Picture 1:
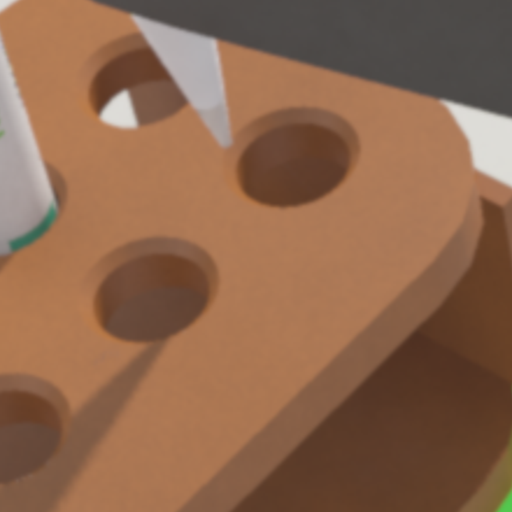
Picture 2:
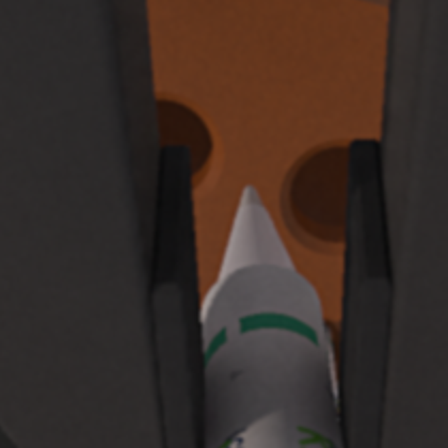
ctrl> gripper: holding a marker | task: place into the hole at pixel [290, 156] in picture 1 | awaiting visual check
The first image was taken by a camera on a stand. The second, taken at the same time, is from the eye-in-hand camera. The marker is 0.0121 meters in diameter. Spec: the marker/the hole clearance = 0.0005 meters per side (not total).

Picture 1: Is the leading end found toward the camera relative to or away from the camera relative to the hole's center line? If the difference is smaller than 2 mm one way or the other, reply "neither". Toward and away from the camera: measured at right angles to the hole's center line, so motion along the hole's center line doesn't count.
toward
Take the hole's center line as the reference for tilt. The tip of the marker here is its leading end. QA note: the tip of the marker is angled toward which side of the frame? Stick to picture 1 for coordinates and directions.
Right
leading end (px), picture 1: [226, 143]
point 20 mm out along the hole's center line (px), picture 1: [258, 26]
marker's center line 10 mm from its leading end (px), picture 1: [199, 77]
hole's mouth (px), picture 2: [161, 154]
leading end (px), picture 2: [249, 190]
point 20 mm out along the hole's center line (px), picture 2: [152, 216]
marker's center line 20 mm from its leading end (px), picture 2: [257, 276]
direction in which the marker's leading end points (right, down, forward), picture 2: [0.01, -0.65, 0.76]
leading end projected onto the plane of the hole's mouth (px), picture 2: [249, 151]
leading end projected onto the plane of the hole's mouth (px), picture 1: [248, 226]
